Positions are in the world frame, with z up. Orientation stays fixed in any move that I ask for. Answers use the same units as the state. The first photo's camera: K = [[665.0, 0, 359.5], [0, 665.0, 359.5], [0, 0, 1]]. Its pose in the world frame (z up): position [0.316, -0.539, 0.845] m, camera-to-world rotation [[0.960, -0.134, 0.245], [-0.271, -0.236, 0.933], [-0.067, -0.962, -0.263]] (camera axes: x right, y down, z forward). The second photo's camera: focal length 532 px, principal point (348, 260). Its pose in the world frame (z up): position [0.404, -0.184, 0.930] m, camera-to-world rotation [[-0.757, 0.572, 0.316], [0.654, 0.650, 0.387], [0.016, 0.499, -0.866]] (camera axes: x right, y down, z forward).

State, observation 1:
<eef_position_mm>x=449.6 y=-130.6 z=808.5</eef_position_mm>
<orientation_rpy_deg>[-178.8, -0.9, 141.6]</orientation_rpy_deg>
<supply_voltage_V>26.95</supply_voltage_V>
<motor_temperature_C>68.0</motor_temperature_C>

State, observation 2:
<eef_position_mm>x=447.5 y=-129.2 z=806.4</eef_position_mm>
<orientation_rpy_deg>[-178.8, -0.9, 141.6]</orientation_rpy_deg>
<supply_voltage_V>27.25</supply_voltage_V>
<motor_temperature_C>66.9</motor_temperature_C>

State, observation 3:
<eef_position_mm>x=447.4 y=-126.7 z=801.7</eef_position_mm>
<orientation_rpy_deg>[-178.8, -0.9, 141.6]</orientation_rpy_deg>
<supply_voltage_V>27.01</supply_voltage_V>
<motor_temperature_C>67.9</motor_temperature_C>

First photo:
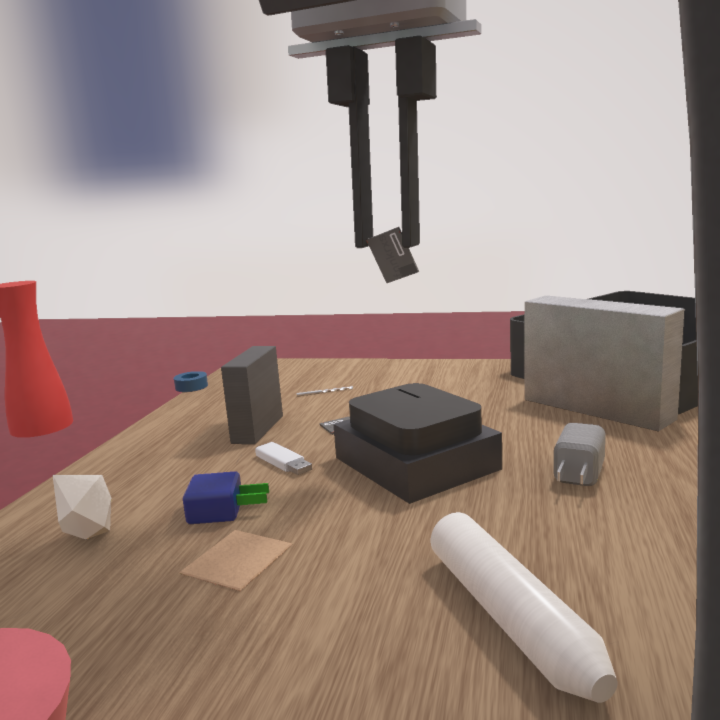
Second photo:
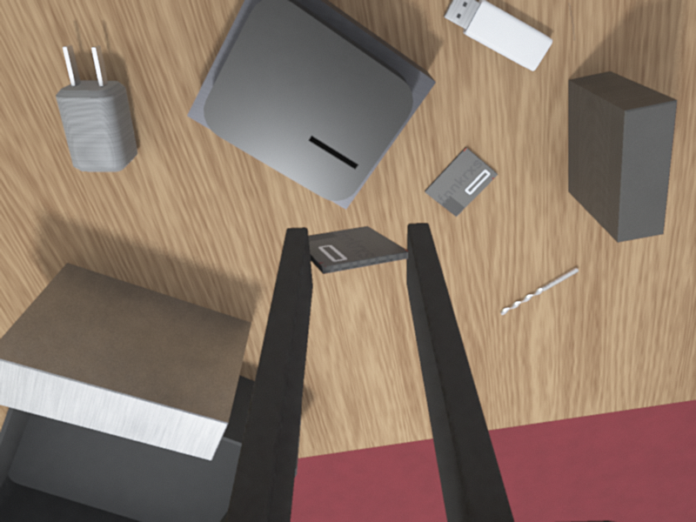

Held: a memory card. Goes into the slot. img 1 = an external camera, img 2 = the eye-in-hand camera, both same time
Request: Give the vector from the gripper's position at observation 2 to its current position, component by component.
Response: x=-0.1 y=2.5 z=-4.7

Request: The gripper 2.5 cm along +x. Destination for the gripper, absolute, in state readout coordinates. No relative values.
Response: x=472.4 y=-126.7 z=801.7
